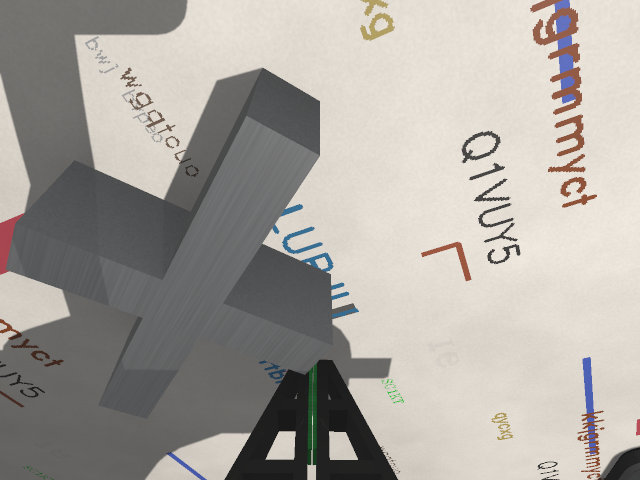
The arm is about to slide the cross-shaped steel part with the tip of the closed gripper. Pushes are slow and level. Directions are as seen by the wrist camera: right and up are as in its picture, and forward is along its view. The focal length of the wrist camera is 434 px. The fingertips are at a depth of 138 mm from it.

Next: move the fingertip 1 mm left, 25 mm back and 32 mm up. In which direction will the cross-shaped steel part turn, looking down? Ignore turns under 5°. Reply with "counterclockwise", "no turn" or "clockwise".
counterclockwise

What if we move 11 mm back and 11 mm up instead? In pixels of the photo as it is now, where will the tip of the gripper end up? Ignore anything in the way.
(312, 341)

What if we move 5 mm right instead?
(329, 369)

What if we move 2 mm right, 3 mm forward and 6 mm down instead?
(319, 383)
